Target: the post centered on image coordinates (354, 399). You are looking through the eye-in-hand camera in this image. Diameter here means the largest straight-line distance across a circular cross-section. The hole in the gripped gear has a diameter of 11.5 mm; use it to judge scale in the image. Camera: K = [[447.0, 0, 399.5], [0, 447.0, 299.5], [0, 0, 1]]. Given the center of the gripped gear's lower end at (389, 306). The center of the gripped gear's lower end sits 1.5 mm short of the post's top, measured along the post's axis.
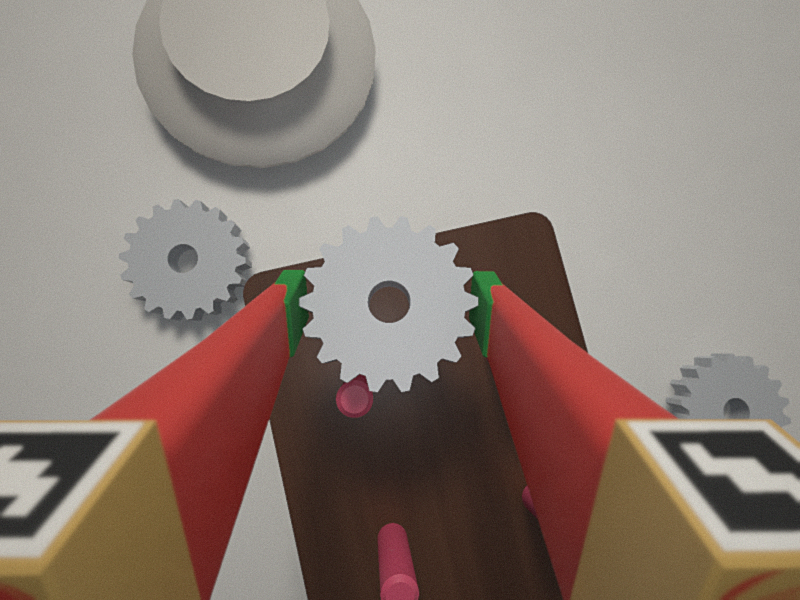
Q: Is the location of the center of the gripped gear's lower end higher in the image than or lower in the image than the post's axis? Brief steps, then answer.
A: Leading end at (389, 306), post at (354, 399)
Gap along the axis ≈ 1.5 mm
Pushed straight on, it lands at (388, 306)
Its miss has a component of 92.6 px toward the top of the picture
Scale that way ≈ 3.5 px/mm
Offset = 92.6 / 3.5 = 26.5 mm
Answer: Higher

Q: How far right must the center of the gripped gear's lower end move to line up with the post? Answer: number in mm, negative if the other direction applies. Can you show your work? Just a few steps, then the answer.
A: Leading end at (389, 306), post at (354, 399)
Gap along the axis ≈ 1.5 mm
Pushed straight on, it lands at (388, 306)
Its miss has a component of 33.7 px right
Scale that way ≈ 3.48 px/mm
Offset = 33.7 / 3.48 = 9.7 mm
Answer: -9.7

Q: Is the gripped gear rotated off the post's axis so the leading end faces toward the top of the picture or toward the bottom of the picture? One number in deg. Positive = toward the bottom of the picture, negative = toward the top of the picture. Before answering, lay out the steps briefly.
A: Leading end at (389, 306)
10 mm back along its center line: (389, 301)
If it were straight, that would be at (391, 302)
The difference has a component of 1.2 px toward the top of the picture
At about 3.74 px/mm, that's 1.2 / 3.74 = 0.3 mm
Its back end leans asin(0.3 / 10) = 2° that way, so its leading end points toward the bottom of the picture
Answer: +2
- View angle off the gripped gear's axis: 7°
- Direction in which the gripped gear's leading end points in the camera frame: [-0.02, 0.14, 0.99]
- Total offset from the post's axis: 28.2 mm
